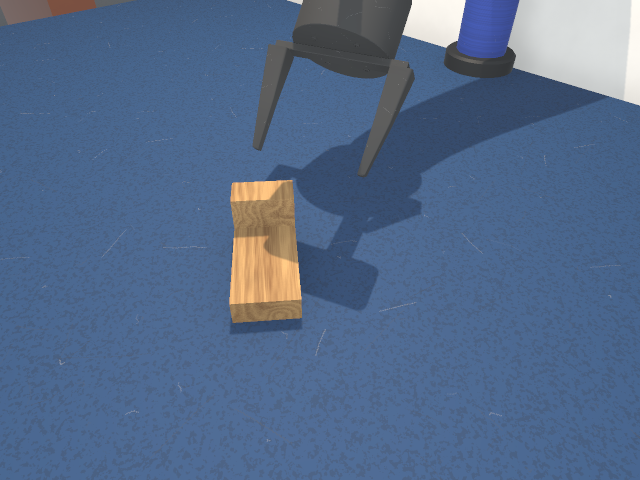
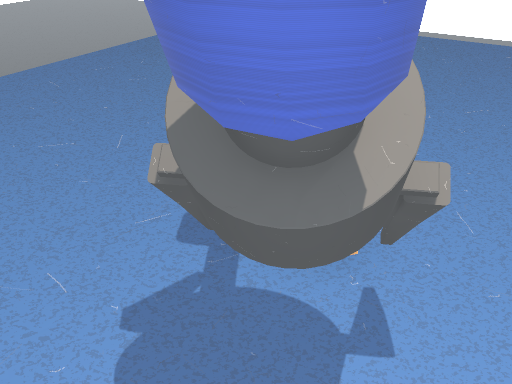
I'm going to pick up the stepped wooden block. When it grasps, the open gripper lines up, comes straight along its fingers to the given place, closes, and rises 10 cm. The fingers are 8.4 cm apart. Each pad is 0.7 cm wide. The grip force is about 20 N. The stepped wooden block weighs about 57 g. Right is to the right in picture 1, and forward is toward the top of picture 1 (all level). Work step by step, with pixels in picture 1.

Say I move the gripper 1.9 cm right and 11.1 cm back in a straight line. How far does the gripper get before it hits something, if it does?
Path of the gripper's tip: (306, 162) to (334, 263)
Height above the table: 4.0 cm to 4.0 cm
After 4.6 cm, a finger hits the stepped wooden block at (262, 181).
Answer: About 4.6 cm
